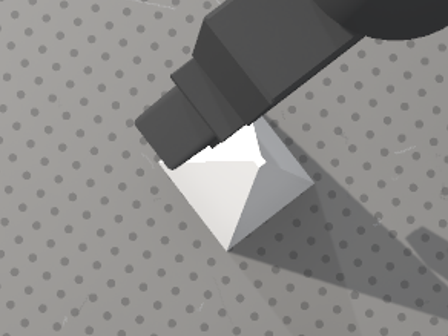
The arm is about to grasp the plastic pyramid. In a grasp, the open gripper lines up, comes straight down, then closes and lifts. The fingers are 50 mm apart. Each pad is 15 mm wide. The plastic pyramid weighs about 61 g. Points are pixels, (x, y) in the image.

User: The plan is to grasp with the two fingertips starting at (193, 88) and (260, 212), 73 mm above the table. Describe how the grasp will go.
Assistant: It's held firmly, and lifts cleanly.
